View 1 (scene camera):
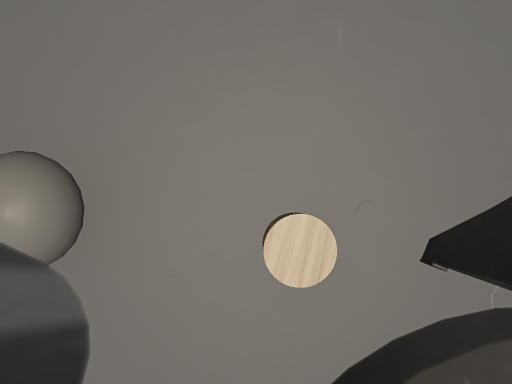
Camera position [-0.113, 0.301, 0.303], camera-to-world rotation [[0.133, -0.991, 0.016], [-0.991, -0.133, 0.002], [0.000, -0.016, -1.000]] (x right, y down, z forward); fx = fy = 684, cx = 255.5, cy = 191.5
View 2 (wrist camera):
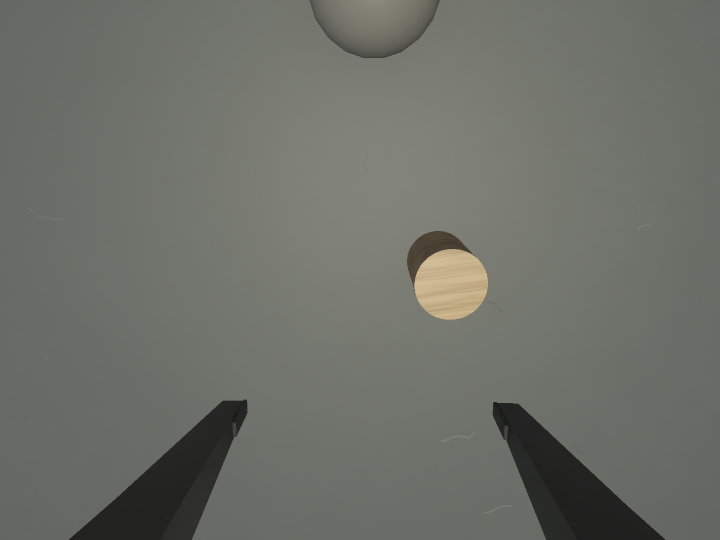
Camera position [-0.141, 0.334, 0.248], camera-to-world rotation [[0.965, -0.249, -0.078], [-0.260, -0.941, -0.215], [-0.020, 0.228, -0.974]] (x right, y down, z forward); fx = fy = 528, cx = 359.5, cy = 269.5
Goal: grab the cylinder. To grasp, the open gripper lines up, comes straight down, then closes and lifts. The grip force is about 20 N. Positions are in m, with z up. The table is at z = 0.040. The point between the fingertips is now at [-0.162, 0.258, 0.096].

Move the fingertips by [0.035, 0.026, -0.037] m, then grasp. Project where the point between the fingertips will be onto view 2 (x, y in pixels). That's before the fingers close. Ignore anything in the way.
[445, 274]

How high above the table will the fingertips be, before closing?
0.019 m

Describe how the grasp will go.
It's held firmly, and lifts cleanly.
